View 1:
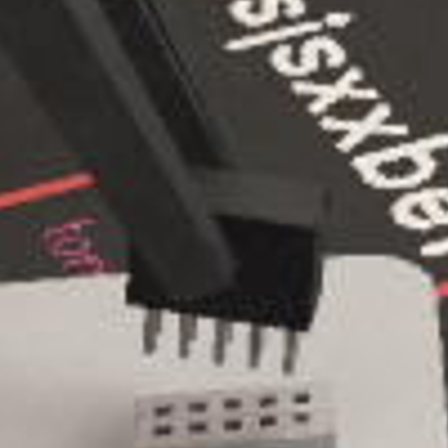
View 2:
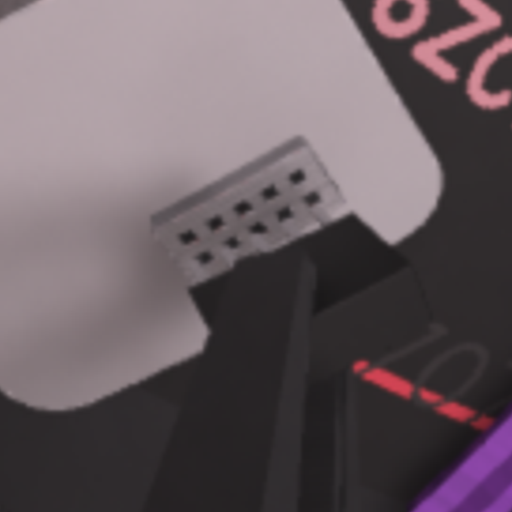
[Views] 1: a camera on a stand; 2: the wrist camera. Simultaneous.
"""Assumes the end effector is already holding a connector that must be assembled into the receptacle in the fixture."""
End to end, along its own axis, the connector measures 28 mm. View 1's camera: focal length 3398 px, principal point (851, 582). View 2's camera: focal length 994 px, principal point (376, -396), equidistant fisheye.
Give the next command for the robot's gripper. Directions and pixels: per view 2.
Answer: Tilt the connector's back end 9 deg left, pivoting on its leading end. Roll it 11 deg counterclockwise, as seen from its back end. Move the connector 0.8 mm farther from the camera. Then slide it straight in.
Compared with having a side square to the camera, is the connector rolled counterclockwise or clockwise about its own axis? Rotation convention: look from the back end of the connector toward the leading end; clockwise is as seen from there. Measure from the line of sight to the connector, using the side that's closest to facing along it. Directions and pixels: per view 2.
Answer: Clockwise
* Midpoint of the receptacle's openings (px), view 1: (232, 413)
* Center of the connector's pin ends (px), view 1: (222, 351)
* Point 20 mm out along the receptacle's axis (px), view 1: (216, 301)
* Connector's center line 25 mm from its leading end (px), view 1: (229, 208)
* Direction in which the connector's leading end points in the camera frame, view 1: [-0.15, 0.78, 0.61]
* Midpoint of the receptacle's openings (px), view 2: (251, 219)
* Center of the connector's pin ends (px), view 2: (260, 250)
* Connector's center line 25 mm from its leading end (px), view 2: (328, 331)
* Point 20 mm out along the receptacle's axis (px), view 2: (279, 286)
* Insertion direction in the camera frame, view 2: [-0.31, 0.07, 0.95]
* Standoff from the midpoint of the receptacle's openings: 10.6 mm
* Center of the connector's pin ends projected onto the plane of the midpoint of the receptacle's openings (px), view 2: (246, 216)
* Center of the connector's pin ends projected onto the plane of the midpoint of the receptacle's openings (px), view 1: (230, 410)
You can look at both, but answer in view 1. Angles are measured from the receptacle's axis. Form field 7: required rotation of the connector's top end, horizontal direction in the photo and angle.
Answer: Left, 9°
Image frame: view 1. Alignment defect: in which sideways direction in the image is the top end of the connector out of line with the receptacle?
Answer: Right
